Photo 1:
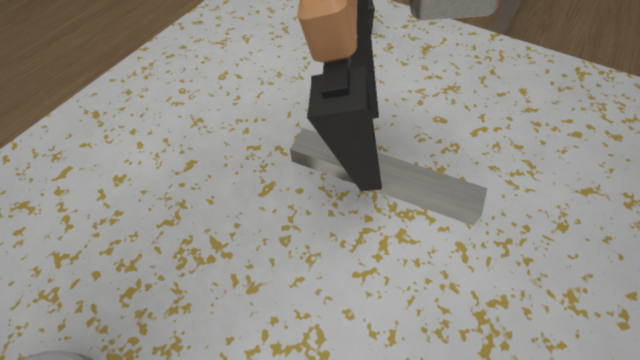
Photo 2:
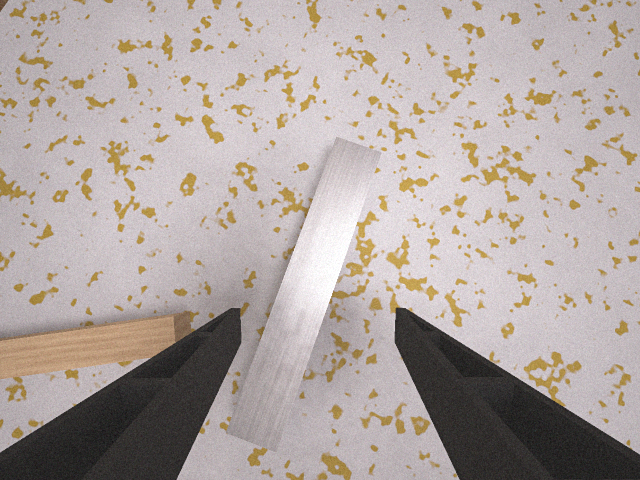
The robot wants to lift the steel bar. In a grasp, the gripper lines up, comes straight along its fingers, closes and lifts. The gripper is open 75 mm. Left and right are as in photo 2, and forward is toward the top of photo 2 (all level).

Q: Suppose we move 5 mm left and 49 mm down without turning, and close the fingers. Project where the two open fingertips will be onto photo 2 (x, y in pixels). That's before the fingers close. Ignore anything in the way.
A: [252, 311] and [366, 310]

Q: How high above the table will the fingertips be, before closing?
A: 7 mm

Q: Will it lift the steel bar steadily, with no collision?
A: No.

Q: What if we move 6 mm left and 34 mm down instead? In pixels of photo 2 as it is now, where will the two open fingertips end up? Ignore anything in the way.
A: [245, 314] and [369, 314]

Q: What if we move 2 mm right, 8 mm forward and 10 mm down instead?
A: [250, 306] and [392, 305]
